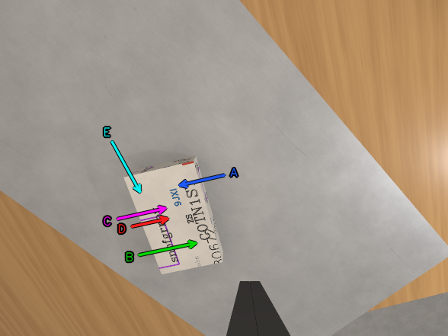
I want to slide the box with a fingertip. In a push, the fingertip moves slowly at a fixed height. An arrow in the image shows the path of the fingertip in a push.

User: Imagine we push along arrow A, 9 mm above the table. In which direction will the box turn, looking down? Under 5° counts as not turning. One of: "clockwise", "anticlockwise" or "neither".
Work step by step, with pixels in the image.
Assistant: The push goes from [224, 175] to [180, 185].
In the image, it goes mostly left.
The center of mass is at [178, 217].
The push's line passes above the center of mass.
Pushing left, above the center of mass, turns it counterclockwise.
Answer: anticlockwise
